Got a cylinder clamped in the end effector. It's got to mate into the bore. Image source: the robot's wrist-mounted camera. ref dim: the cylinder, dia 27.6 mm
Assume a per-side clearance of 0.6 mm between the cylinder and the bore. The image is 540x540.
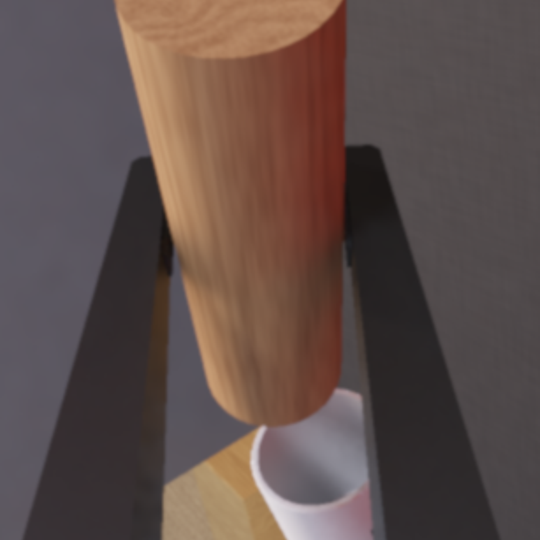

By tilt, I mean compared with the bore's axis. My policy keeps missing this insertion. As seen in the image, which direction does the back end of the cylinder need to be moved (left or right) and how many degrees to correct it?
Left, 8 degrees
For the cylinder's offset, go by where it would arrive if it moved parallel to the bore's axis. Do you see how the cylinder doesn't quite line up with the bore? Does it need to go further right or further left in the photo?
It needs to go further right.
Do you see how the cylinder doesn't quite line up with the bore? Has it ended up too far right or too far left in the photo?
It's ended up too far left.
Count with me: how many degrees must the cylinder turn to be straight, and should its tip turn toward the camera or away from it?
15 degrees, toward the camera.
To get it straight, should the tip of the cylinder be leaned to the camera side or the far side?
Lean it 15° to the camera side.
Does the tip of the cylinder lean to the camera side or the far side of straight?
It leans to the far side, by 15°.
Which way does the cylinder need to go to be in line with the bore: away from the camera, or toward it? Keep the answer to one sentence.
It needs to go toward the camera.
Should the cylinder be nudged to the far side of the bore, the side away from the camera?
No
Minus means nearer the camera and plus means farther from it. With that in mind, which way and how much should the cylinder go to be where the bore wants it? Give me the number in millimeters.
-2.1 mm
